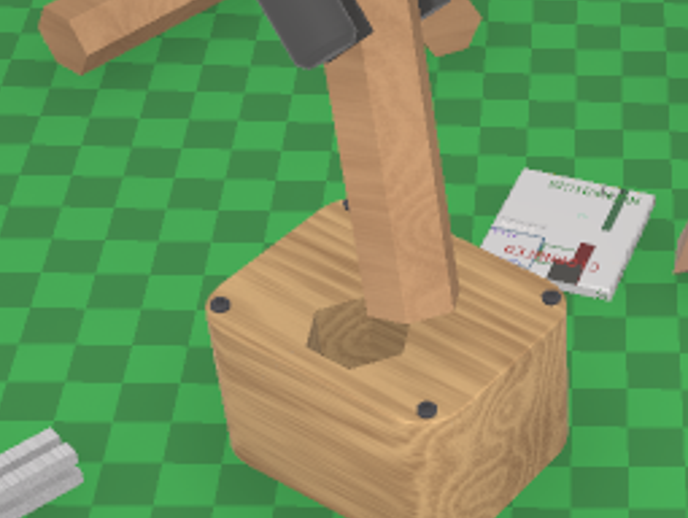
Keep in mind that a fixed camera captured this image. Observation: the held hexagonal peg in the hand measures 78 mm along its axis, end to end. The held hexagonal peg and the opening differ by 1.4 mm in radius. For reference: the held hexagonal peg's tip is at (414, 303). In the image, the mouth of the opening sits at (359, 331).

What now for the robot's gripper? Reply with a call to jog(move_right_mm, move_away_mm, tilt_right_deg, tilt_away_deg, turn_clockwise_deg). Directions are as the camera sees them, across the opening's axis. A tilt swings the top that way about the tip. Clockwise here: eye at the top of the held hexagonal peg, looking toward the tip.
jog(-12.0, 7.3, 3, -17, 2)
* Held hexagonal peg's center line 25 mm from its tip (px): (396, 190)
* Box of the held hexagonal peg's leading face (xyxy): [368, 284, 459, 323]
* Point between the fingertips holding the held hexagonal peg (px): (381, 34)
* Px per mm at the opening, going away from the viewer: 3.1
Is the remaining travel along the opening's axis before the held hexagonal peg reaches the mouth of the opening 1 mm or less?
No
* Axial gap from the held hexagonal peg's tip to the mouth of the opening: 1.3 cm
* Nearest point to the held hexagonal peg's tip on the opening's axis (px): (353, 285)
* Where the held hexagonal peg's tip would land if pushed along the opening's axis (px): (418, 350)
